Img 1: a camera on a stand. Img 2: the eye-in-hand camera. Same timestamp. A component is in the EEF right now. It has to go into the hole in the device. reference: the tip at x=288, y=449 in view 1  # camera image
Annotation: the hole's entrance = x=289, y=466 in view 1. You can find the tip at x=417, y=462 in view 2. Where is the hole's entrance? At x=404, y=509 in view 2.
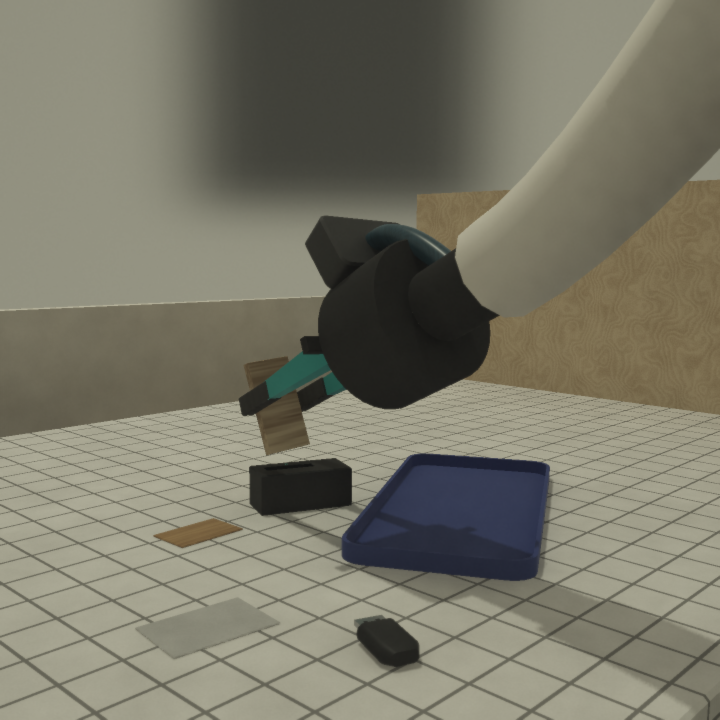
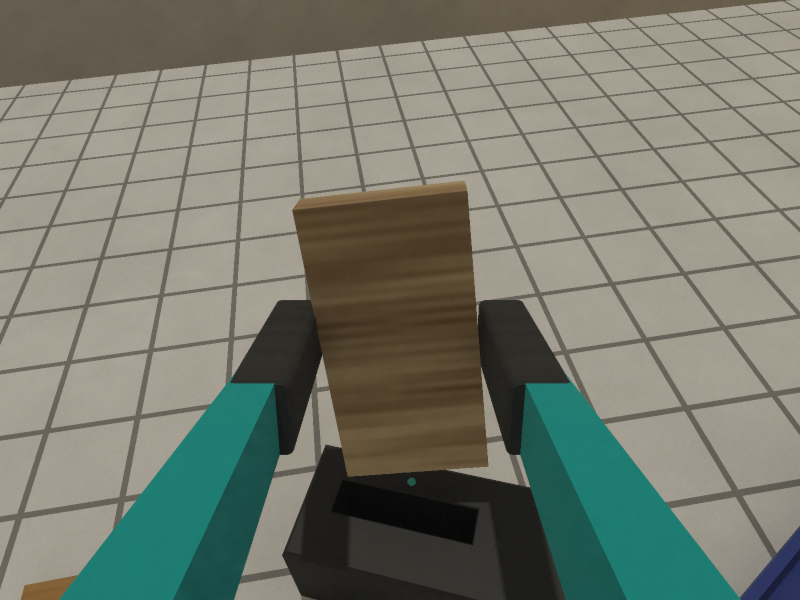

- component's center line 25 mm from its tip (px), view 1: x=279, y=415
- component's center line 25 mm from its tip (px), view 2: x=404, y=372
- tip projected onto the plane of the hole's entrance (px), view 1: x=288, y=463
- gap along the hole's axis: 10.1 mm
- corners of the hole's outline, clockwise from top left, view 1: x=263, y=467, x=310, y=463, x=314, y=466, x=267, y=470
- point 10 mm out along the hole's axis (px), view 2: x=402, y=489
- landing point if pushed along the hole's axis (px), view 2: x=418, y=483
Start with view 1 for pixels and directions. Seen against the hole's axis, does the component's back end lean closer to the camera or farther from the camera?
farther
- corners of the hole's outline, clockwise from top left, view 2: x=342, y=479, x=478, y=509, x=471, y=543, x=331, y=510
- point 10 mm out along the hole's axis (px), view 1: x=289, y=452
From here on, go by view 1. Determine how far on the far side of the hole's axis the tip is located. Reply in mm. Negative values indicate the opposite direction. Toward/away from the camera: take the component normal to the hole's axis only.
7.7
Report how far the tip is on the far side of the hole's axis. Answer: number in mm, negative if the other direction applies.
7.7
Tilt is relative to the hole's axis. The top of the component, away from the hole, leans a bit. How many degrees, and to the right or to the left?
14° to the left
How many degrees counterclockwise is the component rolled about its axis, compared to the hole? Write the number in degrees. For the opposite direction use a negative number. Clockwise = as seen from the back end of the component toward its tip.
14
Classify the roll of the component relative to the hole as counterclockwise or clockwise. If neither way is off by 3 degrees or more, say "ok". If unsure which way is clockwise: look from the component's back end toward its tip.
counterclockwise
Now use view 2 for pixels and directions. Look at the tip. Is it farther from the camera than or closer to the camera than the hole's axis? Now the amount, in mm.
6.6 mm farther
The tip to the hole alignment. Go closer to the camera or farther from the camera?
closer
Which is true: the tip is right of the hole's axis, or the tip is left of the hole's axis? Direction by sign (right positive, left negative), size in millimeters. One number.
4.0
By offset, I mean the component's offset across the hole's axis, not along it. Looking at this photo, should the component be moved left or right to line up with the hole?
It should be moved left.
